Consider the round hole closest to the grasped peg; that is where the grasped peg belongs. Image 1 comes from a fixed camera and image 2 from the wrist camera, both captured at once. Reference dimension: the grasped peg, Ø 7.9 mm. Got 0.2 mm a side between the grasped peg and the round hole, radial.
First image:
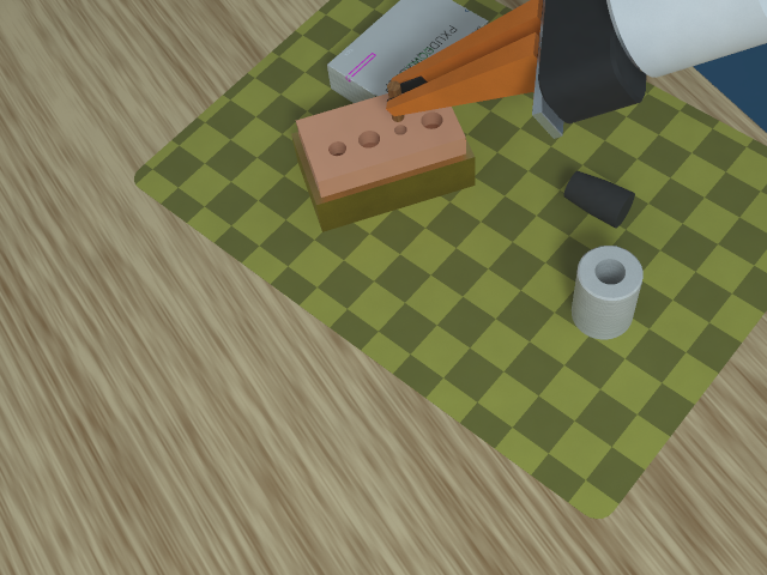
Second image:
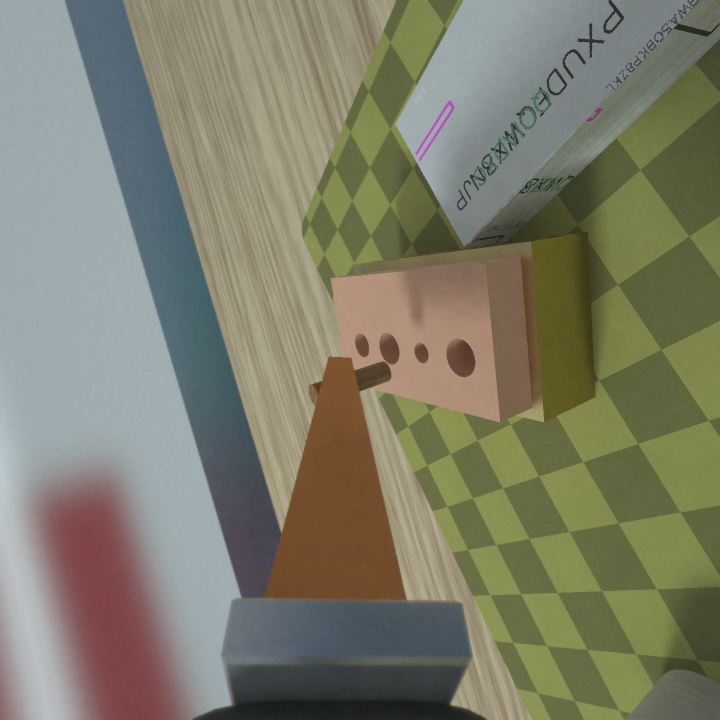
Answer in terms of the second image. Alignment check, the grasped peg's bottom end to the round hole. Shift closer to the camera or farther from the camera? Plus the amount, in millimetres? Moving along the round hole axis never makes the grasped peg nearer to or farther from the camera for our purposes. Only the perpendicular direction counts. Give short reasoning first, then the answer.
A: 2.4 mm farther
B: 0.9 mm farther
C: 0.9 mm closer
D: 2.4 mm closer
The second image: tip at (385, 371), round hole at (421, 353)
The first image: tip at (398, 116), round hole at (400, 129)
Let g be the gap along the axis, d the offset away from the second image's camera, and s the offset downward in the second image
s ≈ 2.6 mm
In the second image it looks 14.9 mm out along the axis: 0.79 g + 0.62 d - 0.01 s = 14.9
In the first image it looks 8.0 mm out along the axis: 0.63 g - 0.39 d - 0.67 s = 8.0
Solving: g = 17.0 mm, d = 2.4 mm
Answer: D
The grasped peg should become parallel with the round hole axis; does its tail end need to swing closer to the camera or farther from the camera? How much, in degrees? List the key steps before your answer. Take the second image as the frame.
Tip at (385, 371)
30 mm back along its center line: (314, 395)
If it were straight, that would be at (315, 393)
The difference has a component of 1.4 px farther from the camera
At about 1.21 px/mm, that's 1.4 / 1.21 = 1.2 mm
Its tail end leans asin(1.2 / 30) = 2° that way, so its tip points closer to the camera
Answer: 2 degrees closer
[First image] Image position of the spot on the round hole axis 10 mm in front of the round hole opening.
(399, 119)
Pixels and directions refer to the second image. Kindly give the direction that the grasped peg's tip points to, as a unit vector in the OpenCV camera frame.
[0.84, -0.27, 0.48]
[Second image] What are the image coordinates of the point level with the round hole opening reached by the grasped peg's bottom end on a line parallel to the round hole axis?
(419, 360)
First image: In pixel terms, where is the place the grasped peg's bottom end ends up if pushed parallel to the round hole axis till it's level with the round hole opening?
(399, 134)
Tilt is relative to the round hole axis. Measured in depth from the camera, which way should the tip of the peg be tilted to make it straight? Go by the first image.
Toward the camera
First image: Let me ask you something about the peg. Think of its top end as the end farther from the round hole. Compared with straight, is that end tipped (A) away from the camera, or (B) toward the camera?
B
